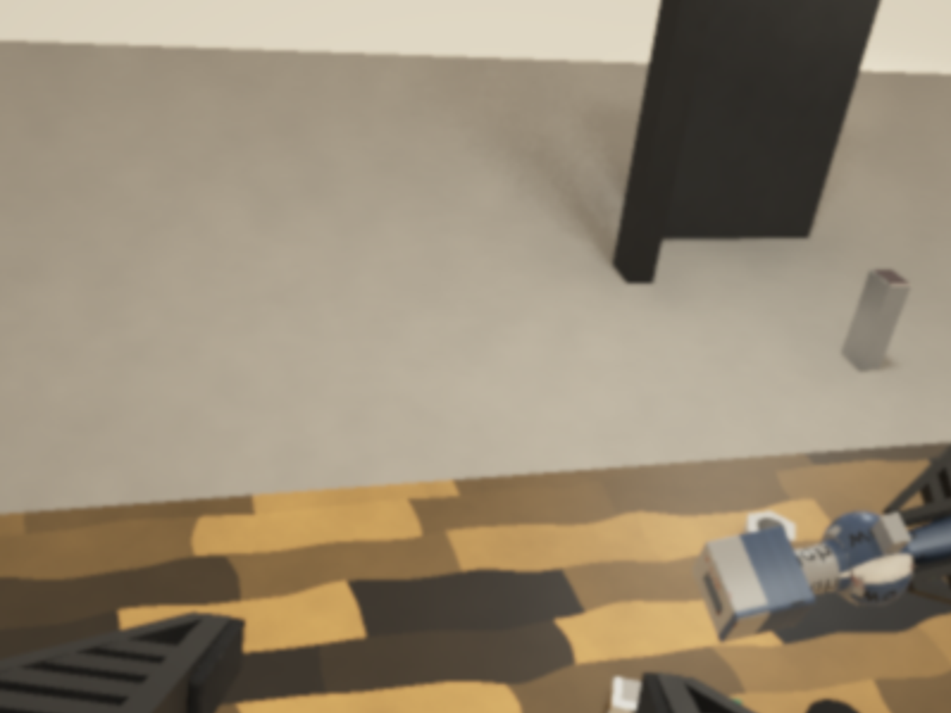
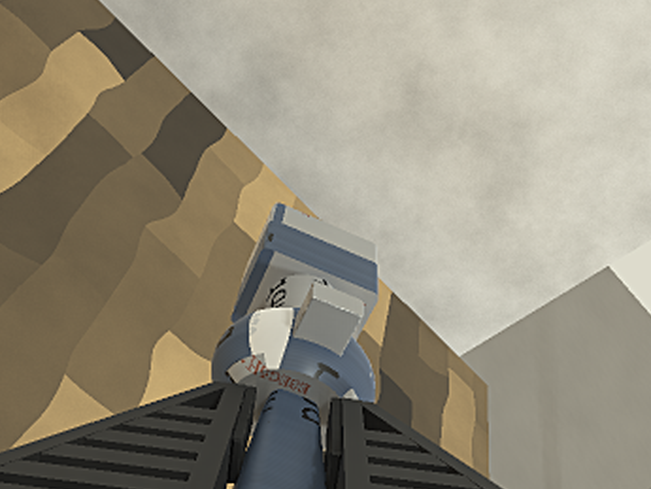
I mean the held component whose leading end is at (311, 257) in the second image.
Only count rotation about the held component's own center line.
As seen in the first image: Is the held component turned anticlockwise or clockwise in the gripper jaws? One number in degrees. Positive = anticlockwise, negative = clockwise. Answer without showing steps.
+17
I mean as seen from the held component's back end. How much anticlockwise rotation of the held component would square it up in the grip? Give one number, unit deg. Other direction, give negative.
+17
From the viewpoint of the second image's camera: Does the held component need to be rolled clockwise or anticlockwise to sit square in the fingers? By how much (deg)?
17° anticlockwise
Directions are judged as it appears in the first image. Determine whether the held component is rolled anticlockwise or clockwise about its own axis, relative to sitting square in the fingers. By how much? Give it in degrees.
17° anticlockwise
